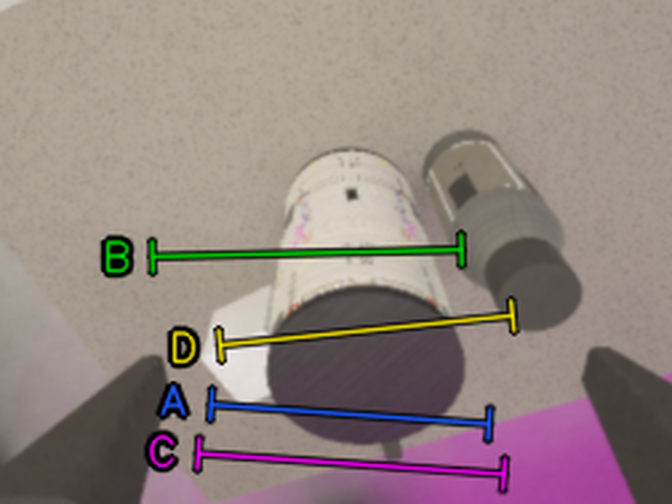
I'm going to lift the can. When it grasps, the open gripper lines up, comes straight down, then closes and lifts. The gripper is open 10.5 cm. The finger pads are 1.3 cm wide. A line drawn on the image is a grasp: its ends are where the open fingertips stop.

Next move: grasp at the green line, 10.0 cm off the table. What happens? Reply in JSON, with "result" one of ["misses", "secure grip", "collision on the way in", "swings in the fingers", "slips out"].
{"result": "slips out"}
